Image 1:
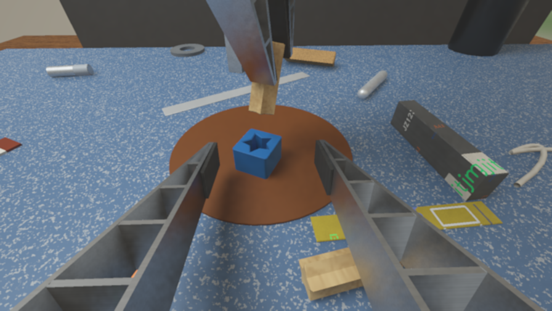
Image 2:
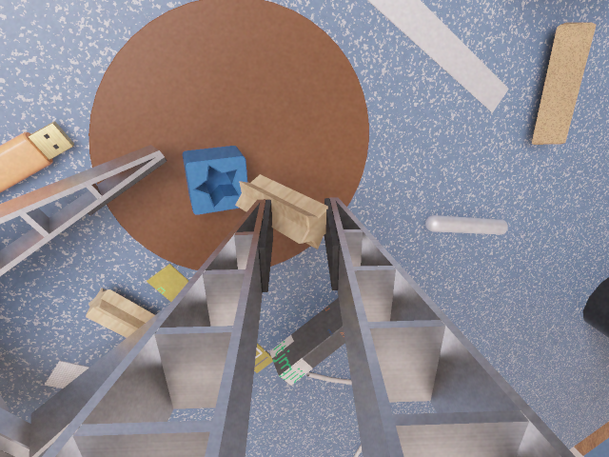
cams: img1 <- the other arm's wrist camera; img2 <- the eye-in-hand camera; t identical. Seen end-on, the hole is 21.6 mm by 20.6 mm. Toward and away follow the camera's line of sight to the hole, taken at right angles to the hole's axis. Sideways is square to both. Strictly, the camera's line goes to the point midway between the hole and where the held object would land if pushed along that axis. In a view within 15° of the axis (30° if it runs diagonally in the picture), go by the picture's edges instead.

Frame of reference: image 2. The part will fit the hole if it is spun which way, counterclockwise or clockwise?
clockwise
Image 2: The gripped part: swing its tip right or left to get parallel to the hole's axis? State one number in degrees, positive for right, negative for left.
19
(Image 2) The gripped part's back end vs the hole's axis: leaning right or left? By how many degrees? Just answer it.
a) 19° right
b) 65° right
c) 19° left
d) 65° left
a
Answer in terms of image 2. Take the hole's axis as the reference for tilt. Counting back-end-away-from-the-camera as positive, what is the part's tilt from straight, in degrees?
8 degrees
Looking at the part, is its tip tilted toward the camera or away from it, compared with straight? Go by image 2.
toward
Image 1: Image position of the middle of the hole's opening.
[257, 142]
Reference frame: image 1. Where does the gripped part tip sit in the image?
[261, 112]
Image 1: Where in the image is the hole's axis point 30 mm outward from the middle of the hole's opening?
[255, 104]
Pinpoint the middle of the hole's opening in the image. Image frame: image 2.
[219, 186]
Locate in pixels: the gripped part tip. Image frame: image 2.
[250, 192]
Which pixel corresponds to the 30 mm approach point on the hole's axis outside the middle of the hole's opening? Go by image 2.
[230, 211]
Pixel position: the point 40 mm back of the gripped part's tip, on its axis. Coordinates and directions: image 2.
[309, 224]
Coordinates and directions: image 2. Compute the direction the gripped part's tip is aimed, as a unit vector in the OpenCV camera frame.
[-0.66, -0.35, 0.67]
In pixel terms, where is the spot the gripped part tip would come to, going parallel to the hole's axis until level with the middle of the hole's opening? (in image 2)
[242, 179]
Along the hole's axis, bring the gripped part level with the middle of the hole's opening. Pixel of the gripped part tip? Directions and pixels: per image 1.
[262, 133]
